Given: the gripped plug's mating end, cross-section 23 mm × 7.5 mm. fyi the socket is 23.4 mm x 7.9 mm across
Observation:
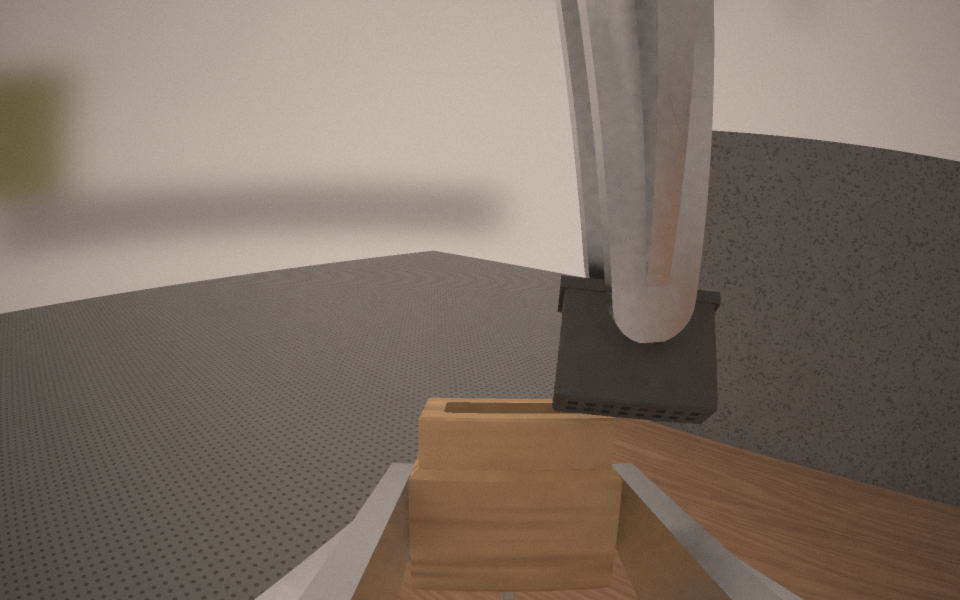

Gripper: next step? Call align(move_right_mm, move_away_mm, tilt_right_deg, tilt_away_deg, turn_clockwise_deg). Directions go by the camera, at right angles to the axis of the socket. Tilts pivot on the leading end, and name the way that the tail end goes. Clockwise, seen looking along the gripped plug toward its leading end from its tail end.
align(-18.1, 13.2, -4, -30, -7)
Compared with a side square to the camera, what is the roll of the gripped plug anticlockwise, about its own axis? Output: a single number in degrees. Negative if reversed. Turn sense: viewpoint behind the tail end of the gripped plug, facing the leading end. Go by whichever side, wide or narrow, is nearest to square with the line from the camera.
10
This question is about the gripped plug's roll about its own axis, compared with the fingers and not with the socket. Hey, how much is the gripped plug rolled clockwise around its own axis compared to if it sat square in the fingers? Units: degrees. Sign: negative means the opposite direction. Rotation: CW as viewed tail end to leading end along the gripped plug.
15
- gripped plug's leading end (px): (633, 411)
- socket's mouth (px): (515, 407)
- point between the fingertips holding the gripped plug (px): (633, 316)
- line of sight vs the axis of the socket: 77°
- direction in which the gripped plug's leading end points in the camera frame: [-0.16, 0.87, -0.46]
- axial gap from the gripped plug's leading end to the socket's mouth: 3 mm
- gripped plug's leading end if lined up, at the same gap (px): (515, 389)
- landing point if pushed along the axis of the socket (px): (631, 433)
